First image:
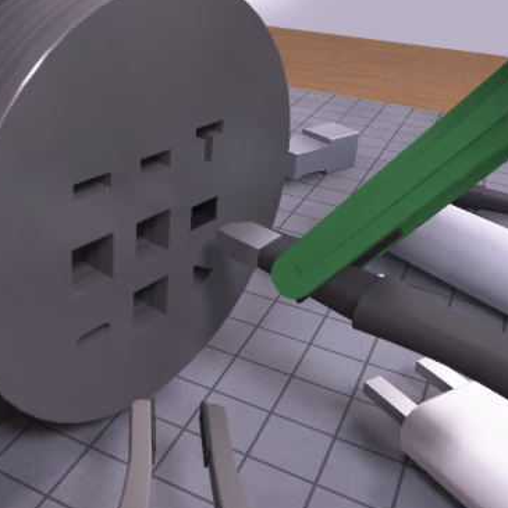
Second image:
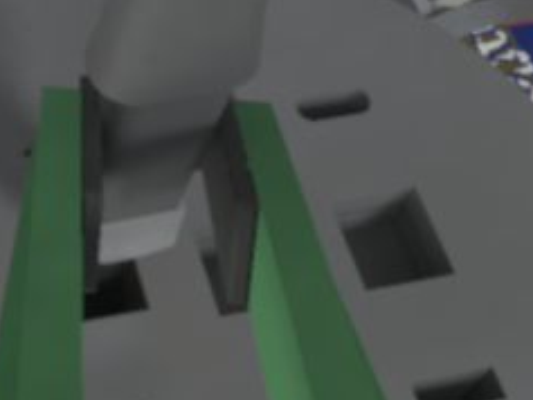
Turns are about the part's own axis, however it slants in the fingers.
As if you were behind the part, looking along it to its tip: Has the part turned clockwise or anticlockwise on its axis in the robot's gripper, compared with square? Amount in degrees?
anticlockwise, 18°
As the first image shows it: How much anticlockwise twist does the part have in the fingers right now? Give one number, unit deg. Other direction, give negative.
18
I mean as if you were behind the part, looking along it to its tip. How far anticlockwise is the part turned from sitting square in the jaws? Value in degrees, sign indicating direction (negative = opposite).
18
